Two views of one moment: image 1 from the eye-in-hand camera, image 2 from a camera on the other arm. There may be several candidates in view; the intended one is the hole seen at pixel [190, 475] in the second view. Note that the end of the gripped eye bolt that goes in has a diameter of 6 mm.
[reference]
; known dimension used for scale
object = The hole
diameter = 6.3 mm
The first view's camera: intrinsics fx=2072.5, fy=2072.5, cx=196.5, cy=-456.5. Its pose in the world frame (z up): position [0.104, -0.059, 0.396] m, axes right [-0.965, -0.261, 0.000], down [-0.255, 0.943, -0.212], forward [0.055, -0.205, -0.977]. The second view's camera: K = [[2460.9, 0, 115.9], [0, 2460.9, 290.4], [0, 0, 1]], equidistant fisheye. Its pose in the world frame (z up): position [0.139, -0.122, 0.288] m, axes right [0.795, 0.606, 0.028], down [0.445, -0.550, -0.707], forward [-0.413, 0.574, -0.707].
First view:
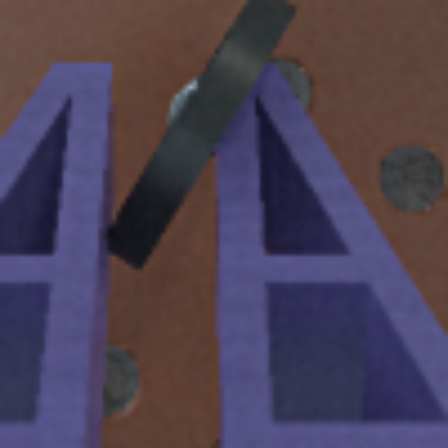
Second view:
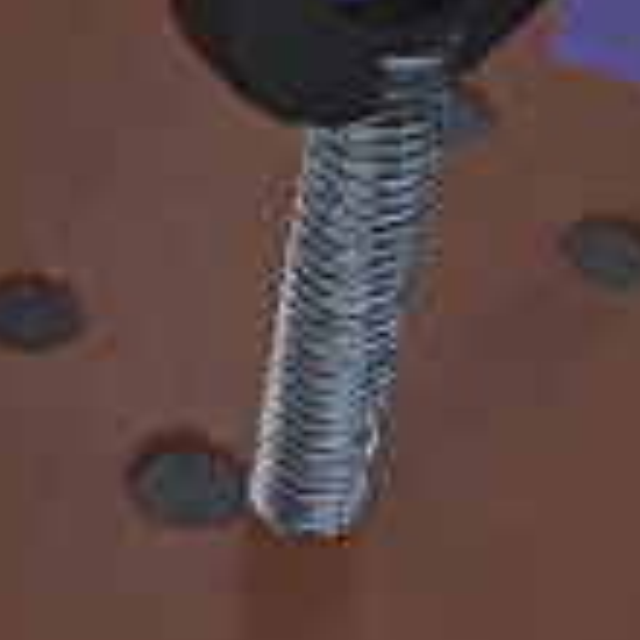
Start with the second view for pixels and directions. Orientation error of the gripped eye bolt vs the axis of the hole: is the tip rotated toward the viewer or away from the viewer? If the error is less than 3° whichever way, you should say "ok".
ok
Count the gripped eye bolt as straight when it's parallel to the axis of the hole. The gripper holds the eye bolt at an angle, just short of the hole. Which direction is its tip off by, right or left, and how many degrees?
Left, 2 degrees
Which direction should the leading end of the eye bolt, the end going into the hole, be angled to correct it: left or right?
right
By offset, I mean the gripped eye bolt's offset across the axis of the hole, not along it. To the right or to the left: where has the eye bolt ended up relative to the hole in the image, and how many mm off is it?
To the right, 6.0 mm
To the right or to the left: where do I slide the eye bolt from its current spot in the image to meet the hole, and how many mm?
To the left, 6.0 mm
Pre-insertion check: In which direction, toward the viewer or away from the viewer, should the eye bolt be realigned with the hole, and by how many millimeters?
Away from the viewer, 0.8 mm
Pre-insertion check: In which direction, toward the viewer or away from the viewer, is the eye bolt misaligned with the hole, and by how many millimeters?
Toward the viewer, 0.8 mm
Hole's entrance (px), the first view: (279, 92)
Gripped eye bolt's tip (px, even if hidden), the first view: (216, 101)
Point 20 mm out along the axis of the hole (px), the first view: (288, 103)
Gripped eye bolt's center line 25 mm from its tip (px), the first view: (207, 115)
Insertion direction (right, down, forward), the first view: [0.00, 0.21, 0.98]
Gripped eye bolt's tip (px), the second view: (304, 497)
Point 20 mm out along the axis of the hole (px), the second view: (211, 193)
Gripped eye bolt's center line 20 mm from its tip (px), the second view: (356, 222)
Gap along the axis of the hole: 0.2 mm
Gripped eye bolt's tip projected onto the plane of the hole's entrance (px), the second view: (303, 499)
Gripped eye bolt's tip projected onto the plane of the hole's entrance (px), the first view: (216, 101)
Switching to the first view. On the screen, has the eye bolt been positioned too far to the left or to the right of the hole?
It has been positioned too far to the left.
